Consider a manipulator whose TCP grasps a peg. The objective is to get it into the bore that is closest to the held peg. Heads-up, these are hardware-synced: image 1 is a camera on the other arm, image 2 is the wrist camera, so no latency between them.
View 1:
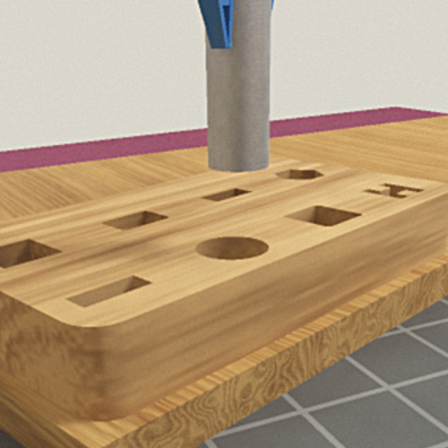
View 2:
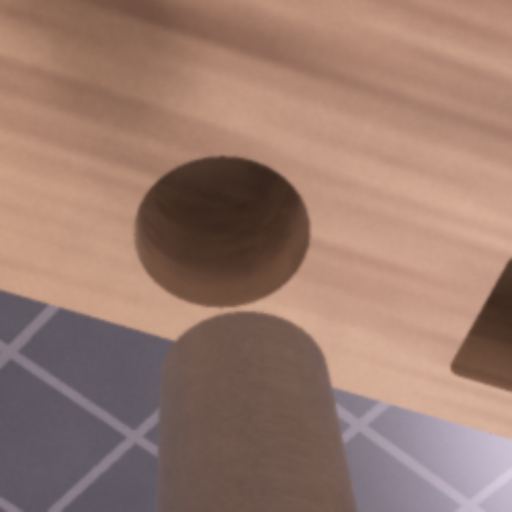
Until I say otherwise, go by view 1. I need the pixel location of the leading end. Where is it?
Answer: (238, 165)
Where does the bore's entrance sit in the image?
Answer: (231, 247)
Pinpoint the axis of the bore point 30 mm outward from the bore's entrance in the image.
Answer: (230, 154)
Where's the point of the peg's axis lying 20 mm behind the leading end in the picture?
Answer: (238, 98)
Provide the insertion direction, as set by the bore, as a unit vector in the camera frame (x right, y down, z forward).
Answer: [0.02, 0.91, 0.41]
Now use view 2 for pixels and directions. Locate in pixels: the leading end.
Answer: (244, 381)
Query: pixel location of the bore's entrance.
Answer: (221, 234)
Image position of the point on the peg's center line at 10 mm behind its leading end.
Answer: (250, 449)
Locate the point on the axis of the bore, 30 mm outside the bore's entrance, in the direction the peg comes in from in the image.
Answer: (233, 389)
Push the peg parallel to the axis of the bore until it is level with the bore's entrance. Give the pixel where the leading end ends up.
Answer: (232, 246)
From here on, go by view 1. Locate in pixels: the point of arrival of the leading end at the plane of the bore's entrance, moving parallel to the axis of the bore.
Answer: (239, 246)
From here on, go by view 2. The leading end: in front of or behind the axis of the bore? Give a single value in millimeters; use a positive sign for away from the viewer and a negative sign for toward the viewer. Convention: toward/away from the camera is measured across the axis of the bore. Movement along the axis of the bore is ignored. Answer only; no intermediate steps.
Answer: 2
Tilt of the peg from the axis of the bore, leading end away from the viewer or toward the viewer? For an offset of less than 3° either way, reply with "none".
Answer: none
